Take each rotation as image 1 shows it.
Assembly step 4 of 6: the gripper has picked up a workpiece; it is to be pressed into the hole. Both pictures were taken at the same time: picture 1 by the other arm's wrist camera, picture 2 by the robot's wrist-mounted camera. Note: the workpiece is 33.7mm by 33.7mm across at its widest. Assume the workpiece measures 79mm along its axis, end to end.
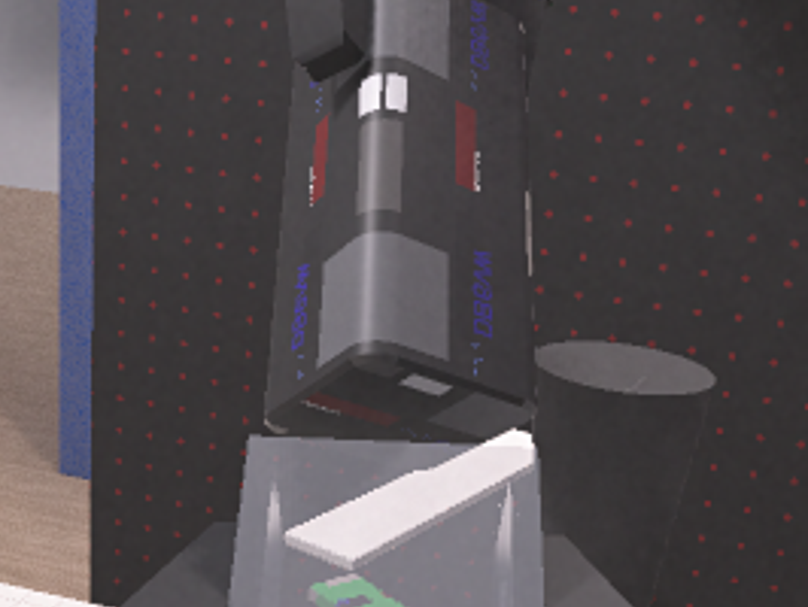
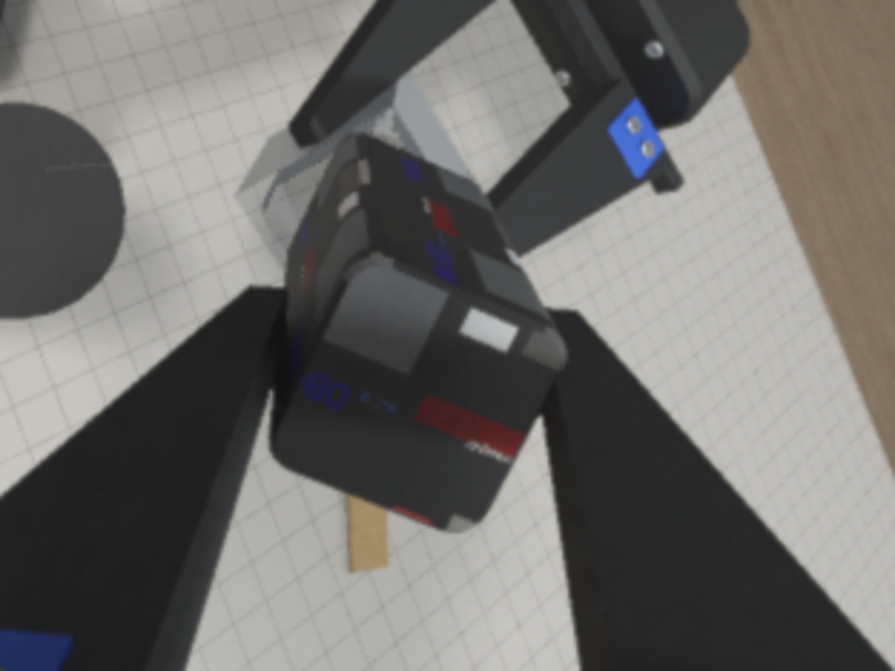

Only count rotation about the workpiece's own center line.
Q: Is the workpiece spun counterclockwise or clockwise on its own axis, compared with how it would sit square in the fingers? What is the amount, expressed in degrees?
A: counterclockwise, 22 degrees
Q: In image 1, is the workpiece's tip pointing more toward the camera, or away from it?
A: toward
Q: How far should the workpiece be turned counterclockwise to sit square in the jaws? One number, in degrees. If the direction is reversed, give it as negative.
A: -22
